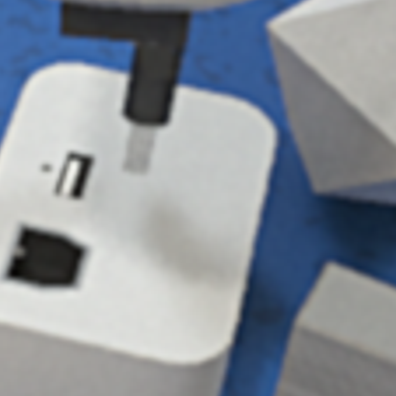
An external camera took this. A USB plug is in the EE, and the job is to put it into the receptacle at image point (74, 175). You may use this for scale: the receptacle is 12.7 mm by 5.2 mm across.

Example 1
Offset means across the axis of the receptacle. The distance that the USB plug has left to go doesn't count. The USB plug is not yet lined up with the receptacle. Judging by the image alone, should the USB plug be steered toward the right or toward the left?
Toward the left
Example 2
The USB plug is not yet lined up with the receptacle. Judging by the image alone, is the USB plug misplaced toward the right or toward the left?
Toward the right
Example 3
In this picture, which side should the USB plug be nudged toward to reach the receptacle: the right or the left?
It should be nudged toward the left.
